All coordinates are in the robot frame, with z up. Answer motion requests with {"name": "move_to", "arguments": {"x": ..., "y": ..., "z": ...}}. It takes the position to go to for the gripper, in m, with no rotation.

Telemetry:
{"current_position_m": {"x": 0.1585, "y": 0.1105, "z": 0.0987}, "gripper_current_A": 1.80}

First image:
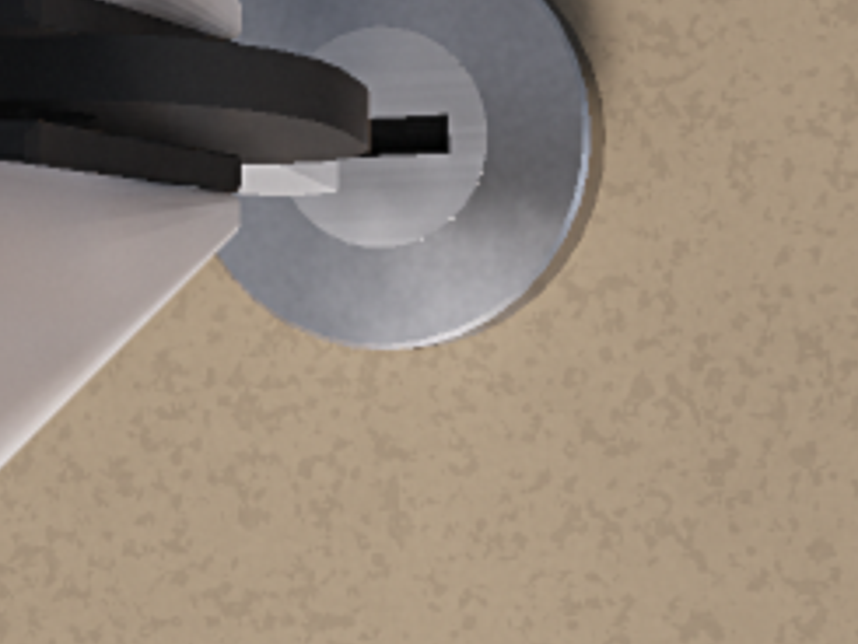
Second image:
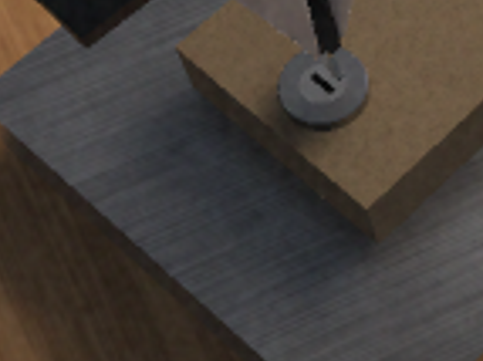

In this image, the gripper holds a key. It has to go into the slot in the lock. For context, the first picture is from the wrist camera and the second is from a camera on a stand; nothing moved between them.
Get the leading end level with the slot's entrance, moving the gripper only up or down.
{"name": "move_to", "arguments": {"x": 0.1585, "y": 0.1105, "z": 0.0924}}
